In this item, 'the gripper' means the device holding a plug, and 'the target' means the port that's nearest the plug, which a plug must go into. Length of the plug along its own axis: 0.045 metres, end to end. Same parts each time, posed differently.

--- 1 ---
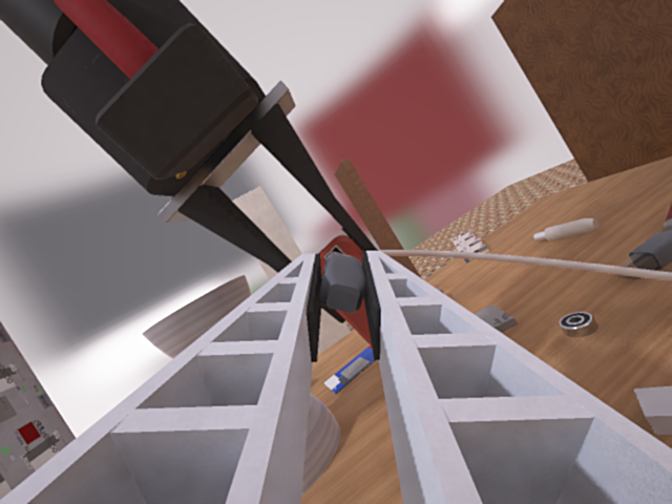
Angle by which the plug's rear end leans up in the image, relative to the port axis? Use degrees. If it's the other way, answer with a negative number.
-8
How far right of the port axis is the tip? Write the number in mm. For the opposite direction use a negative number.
+1.4
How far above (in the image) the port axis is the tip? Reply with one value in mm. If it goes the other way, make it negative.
+1.3

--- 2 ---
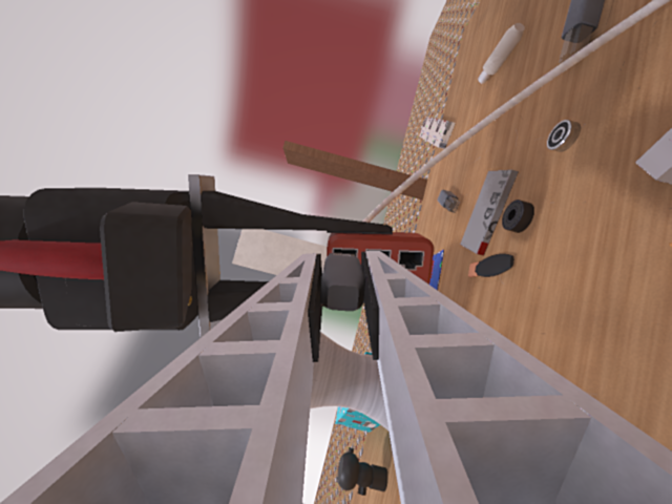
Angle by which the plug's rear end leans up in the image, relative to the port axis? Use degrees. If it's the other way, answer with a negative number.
0
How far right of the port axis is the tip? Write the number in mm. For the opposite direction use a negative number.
-2.2
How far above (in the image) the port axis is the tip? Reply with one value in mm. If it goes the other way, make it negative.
+3.3

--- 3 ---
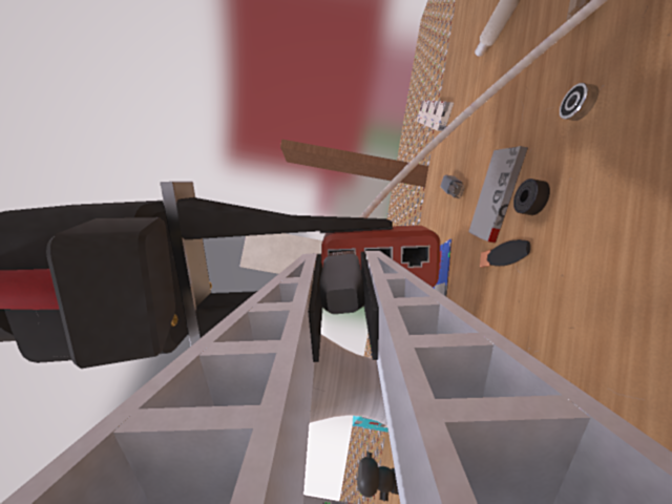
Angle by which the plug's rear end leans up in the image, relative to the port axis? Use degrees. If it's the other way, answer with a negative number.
-2
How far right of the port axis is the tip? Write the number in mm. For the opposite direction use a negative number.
+0.1
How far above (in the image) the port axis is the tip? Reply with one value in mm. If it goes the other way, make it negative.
+1.7

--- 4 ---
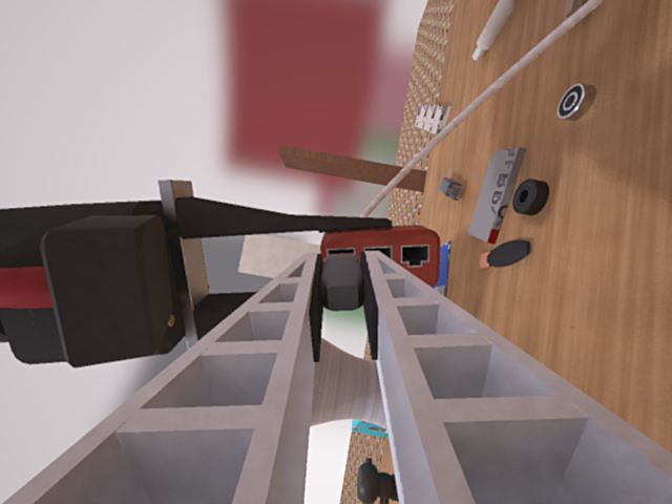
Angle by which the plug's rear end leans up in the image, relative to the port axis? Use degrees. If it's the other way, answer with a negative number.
0
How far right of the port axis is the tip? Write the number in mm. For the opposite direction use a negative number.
0.0
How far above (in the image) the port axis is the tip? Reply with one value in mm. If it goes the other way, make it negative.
0.0
